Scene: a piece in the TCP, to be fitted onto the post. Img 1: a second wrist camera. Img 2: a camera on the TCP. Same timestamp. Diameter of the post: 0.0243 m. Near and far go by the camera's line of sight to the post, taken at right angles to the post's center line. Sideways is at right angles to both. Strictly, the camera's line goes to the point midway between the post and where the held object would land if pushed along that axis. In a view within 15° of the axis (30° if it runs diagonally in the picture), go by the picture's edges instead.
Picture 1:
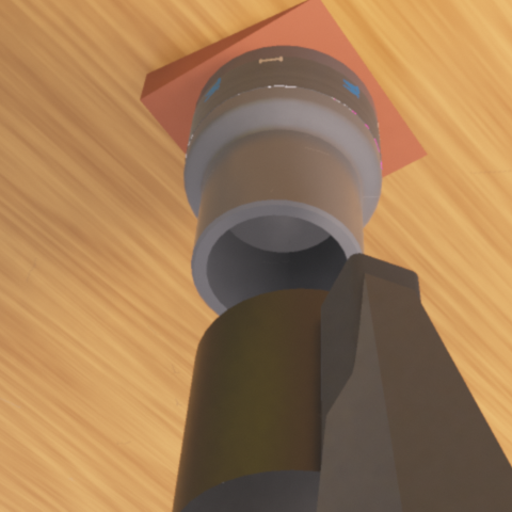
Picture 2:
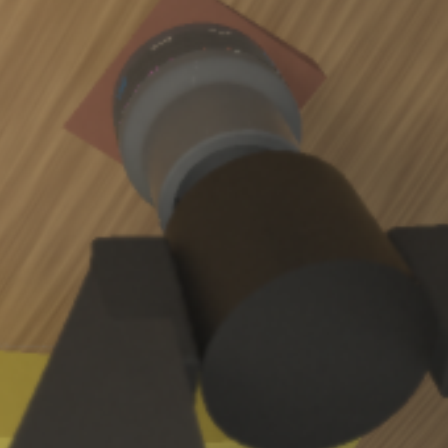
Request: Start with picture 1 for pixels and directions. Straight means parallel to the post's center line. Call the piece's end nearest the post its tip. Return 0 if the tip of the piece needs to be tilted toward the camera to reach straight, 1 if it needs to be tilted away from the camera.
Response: 1
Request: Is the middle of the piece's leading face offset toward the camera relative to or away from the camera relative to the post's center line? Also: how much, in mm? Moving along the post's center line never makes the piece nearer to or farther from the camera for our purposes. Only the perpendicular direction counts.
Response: 0.8 mm away
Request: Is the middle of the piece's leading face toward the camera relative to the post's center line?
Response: No
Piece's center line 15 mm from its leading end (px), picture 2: (293, 304)
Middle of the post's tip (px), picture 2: (238, 204)
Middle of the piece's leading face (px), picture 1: (304, 369)
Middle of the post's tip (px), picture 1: (277, 272)
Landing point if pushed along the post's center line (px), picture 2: (237, 180)
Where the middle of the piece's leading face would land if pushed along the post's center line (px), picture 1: (306, 278)
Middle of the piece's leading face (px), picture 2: (263, 242)
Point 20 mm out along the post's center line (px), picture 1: (272, 374)
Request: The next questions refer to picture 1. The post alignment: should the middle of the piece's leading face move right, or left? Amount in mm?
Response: 4.0 mm left
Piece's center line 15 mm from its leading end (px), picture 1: (300, 463)
